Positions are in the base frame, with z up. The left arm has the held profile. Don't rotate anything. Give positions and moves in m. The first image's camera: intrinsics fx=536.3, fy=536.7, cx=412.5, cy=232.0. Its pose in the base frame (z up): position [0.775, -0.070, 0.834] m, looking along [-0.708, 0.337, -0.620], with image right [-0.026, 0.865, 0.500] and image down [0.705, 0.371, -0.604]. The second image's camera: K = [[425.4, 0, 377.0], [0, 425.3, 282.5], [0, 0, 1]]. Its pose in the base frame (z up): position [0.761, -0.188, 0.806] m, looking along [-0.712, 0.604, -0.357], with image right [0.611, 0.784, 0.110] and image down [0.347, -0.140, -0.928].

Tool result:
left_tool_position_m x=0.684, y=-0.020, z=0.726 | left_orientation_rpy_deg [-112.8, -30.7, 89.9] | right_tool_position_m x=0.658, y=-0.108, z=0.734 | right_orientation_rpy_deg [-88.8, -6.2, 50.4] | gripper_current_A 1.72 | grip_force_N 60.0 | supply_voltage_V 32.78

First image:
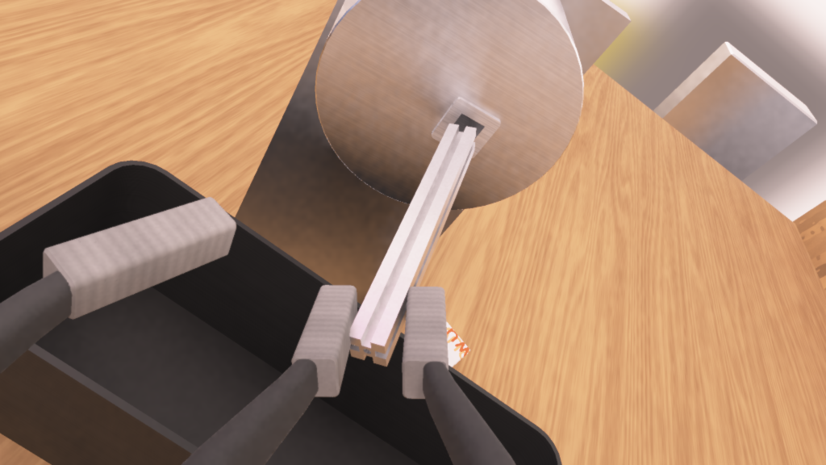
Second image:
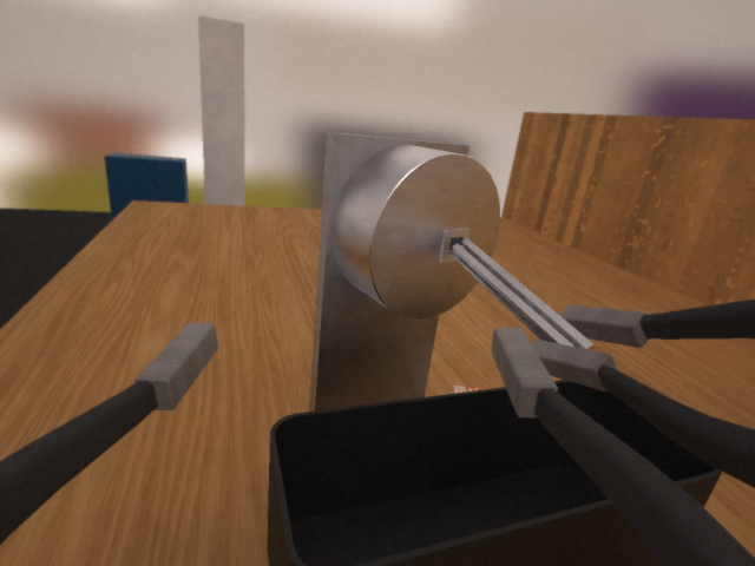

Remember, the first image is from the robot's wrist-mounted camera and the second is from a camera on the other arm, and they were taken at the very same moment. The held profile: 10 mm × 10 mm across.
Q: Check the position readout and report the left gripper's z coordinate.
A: 0.726 m
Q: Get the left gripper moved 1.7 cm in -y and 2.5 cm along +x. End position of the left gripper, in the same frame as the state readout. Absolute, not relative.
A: x=0.709, y=-0.037, z=0.726
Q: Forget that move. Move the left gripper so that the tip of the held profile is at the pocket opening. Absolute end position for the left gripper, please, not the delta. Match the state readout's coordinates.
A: x=0.678, y=-0.018, z=0.726
